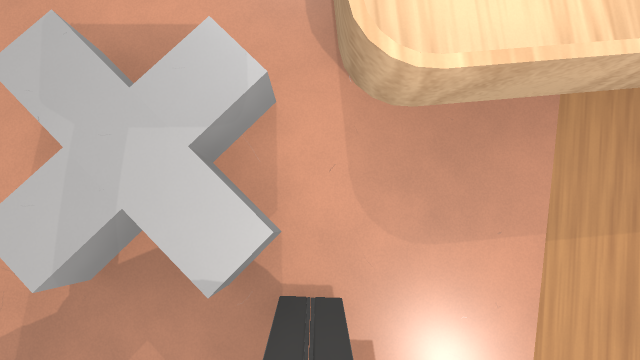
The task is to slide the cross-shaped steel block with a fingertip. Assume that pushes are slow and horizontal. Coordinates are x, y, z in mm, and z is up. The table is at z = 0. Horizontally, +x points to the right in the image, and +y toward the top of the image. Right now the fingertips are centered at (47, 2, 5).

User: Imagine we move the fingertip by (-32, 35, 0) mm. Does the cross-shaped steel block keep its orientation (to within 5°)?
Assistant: Yes

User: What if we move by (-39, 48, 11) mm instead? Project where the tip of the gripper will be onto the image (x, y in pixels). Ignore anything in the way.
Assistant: (199, 178)
